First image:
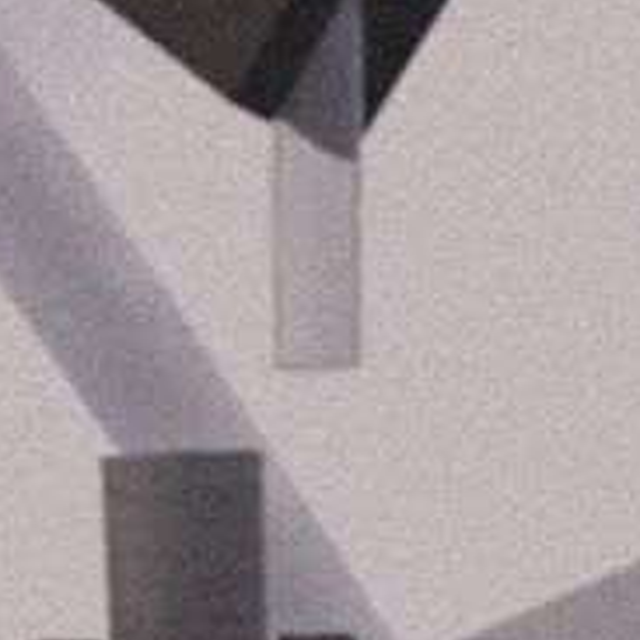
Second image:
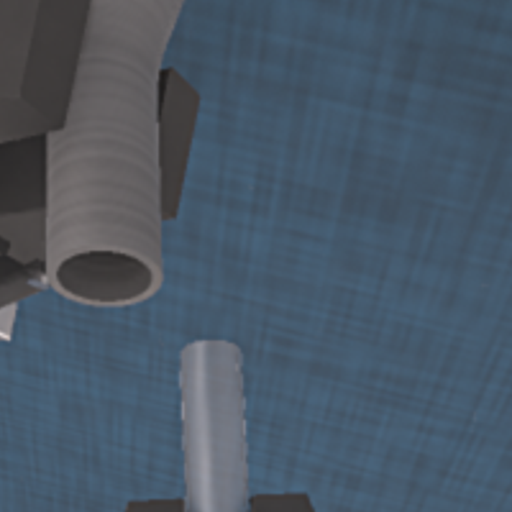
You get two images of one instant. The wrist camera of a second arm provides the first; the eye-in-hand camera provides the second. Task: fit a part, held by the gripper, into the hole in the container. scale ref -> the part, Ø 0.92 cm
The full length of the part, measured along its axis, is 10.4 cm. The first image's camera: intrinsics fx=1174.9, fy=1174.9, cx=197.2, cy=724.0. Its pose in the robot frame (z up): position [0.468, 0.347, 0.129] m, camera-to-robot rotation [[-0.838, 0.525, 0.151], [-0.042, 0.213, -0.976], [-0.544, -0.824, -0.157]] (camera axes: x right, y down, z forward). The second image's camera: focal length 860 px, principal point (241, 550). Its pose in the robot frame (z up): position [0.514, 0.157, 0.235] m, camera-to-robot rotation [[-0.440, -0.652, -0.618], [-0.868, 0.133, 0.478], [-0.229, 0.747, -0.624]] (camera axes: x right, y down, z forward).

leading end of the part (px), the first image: (317, 367)
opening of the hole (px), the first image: (181, 454)
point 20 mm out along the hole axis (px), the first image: (174, 241)
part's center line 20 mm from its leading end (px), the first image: (316, 162)
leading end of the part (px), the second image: (210, 354)
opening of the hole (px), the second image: (105, 277)
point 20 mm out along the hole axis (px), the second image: (106, 409)
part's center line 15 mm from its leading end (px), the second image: (215, 449)
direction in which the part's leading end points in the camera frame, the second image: [-0.05, -0.97, 0.22]
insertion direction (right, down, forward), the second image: [-0.05, -0.97, 0.23]
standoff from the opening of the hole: 9 mm
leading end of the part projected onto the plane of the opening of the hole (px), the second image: (208, 301)
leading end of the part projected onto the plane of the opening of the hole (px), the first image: (318, 451)

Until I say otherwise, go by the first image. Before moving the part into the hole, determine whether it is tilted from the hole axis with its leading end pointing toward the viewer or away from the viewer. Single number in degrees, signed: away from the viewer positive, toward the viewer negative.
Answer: 0

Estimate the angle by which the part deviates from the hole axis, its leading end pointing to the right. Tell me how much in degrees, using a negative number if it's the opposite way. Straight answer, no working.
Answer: 0

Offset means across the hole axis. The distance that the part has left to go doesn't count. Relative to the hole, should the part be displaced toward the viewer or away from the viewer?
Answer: Toward the viewer
